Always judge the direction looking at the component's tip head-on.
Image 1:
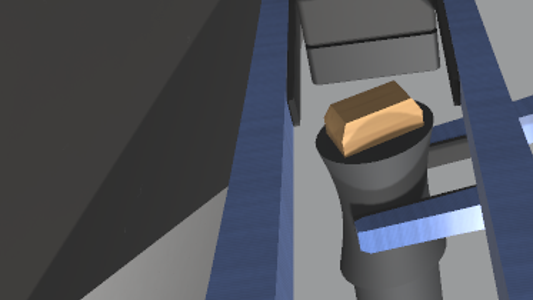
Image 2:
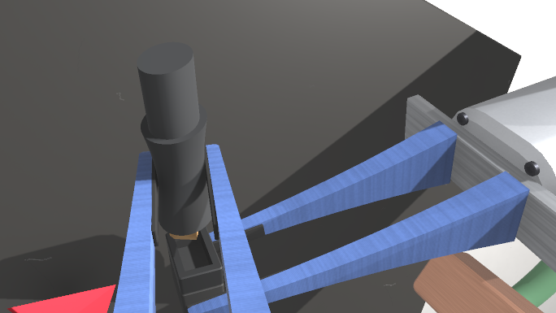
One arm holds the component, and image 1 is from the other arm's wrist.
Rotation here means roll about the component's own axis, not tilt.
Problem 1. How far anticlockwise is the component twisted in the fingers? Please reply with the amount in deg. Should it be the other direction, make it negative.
13
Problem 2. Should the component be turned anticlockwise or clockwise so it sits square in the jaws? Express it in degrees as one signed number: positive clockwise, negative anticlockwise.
13
